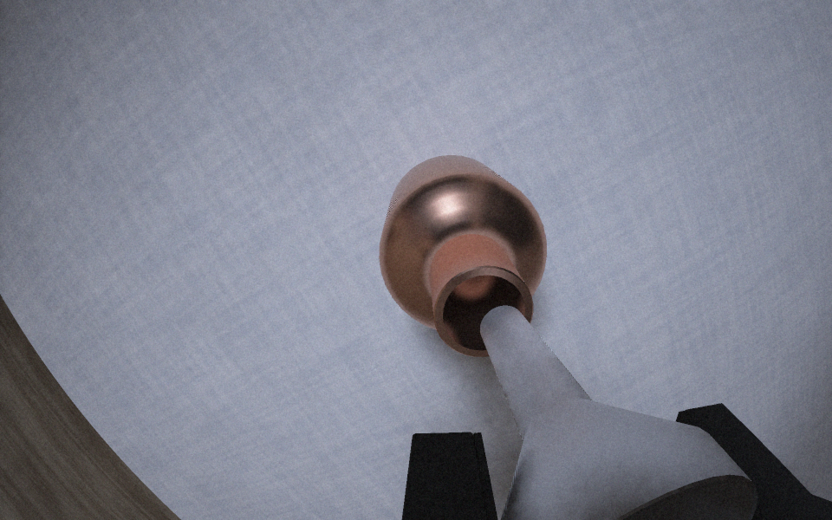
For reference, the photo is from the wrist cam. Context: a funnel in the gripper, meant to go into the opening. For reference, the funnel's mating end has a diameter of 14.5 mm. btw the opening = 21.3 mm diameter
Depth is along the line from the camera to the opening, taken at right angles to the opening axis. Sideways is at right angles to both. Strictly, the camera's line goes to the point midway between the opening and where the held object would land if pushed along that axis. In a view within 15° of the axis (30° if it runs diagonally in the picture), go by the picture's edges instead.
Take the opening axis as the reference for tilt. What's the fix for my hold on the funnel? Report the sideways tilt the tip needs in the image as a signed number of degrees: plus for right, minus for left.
4.8°

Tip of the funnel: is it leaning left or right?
Left.

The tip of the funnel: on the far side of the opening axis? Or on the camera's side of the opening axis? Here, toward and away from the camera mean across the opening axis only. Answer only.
far side

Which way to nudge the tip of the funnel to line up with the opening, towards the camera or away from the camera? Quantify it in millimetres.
towards, 3 mm
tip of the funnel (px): (502, 326)
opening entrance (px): (484, 314)
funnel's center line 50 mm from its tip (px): (581, 463)
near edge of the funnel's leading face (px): (495, 307)
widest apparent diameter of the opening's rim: 83 px
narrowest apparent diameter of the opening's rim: 74 px
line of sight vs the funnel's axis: 31.5 deg
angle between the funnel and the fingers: 5.2 deg
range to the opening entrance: 11.5 cm
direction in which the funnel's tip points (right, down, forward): [-0.09, -0.31, 0.94]
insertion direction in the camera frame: [0.00, -0.32, 0.95]
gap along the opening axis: 3 mm
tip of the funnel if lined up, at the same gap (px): (486, 319)
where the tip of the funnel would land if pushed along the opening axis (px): (500, 321)
